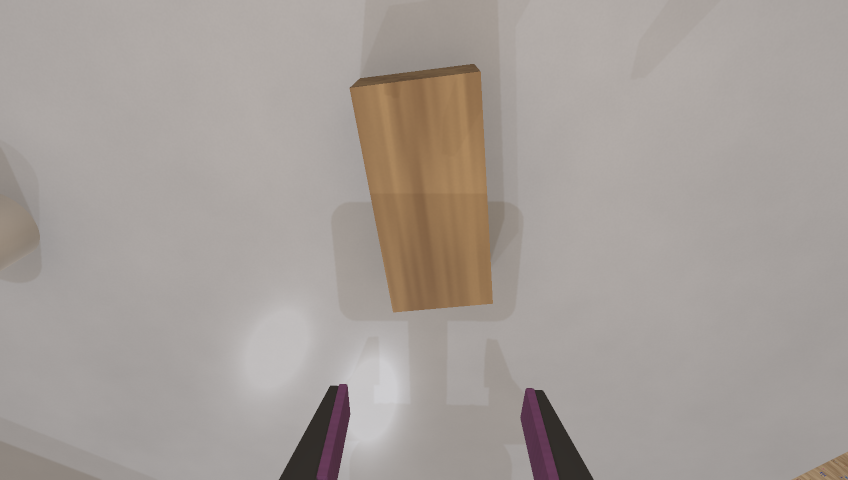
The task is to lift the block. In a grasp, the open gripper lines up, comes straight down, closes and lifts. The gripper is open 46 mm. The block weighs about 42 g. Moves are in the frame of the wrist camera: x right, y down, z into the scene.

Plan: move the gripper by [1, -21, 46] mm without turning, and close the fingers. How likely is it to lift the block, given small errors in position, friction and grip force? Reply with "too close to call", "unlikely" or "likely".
unlikely

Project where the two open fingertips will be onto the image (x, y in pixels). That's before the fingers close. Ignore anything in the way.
[373, 296] and [495, 299]

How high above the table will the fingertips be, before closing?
24 mm
